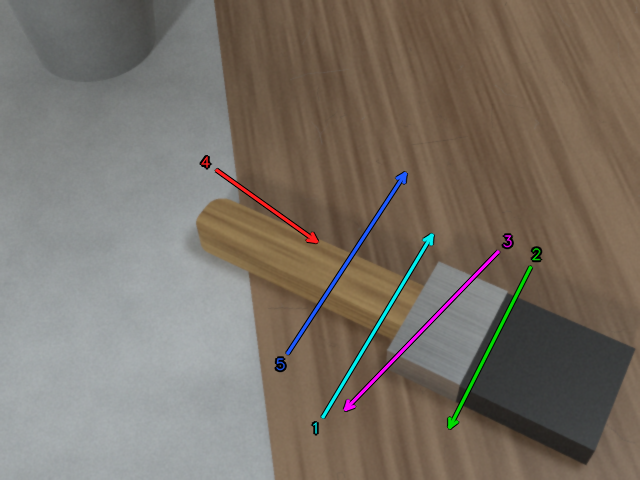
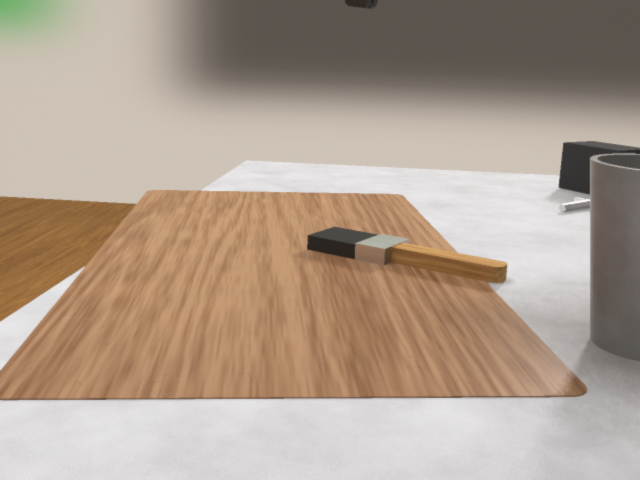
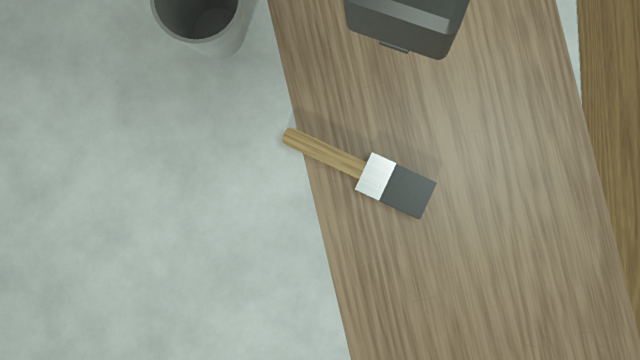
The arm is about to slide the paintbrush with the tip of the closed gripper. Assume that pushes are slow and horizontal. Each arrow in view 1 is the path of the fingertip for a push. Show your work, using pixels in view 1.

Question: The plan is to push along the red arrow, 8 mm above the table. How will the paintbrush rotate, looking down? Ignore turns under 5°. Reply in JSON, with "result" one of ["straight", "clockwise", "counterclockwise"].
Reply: Center of mass: (423, 319)
Path: (216, 170) to (316, 241)
Looking along the push, its line passes 1 mm right of the center of mass.
That leaves almost no lever to turn it.
Answer: {"result": "straight"}
